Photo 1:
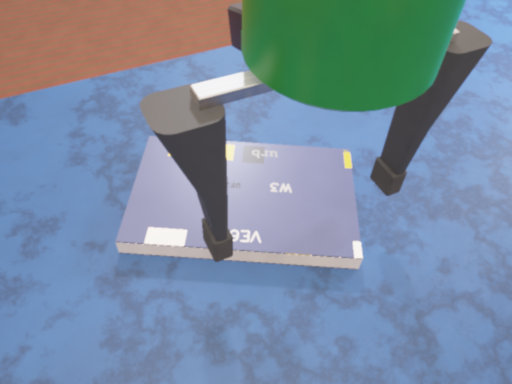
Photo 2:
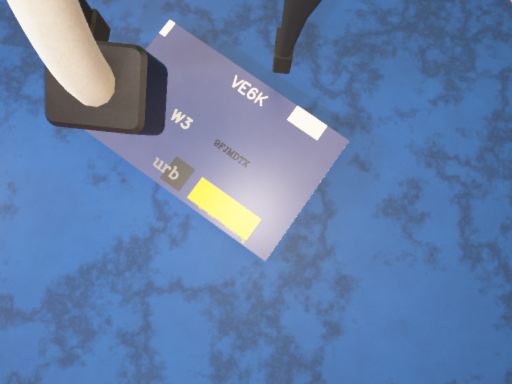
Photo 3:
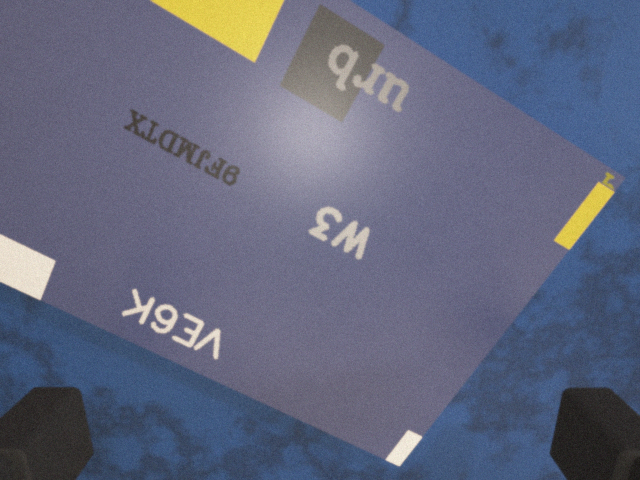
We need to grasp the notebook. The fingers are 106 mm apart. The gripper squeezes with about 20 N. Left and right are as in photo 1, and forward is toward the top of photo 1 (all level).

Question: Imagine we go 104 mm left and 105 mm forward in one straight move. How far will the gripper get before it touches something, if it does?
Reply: All the way
